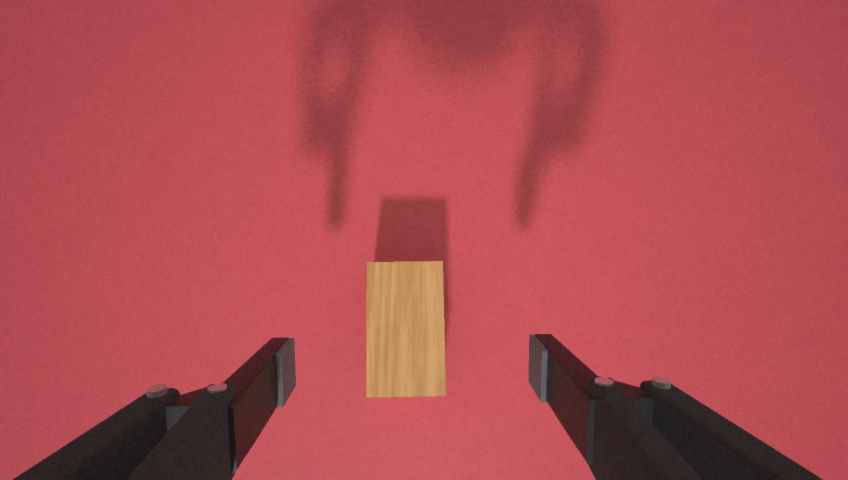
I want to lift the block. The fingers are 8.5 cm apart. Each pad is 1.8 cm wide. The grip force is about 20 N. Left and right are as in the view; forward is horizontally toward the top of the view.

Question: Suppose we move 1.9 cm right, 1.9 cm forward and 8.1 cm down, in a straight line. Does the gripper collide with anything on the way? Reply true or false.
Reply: true

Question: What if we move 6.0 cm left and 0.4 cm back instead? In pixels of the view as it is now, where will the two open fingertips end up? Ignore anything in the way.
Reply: (126, 372) and (364, 368)

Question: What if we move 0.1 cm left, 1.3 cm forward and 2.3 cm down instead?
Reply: (307, 323) and (510, 320)
